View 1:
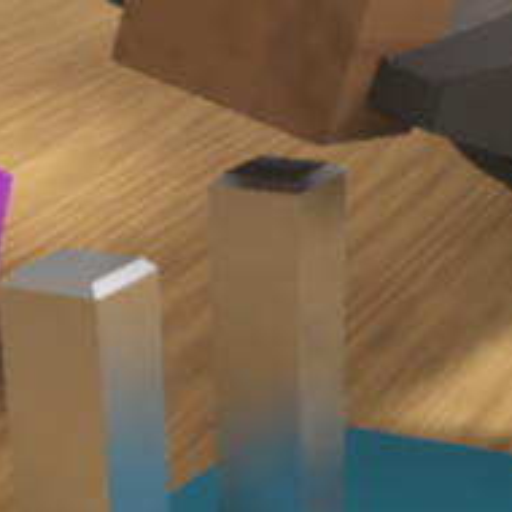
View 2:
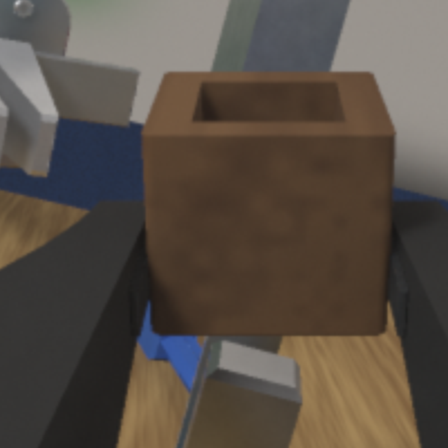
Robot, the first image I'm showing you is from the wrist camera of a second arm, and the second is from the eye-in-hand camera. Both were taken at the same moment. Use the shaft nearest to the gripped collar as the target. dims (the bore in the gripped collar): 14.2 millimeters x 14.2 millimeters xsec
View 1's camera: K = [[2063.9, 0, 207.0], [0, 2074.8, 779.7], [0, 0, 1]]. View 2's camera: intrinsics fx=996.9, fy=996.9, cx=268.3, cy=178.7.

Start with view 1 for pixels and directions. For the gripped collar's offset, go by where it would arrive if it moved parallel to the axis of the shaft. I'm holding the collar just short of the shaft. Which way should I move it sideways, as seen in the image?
Right.
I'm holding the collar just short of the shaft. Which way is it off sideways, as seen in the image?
Left.
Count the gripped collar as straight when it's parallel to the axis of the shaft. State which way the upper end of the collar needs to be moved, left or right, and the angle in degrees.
Left, 18 degrees
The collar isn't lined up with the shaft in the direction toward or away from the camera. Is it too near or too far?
Too near
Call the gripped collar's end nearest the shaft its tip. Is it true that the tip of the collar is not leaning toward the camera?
No
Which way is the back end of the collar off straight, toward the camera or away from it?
Away from the camera, by 2°.
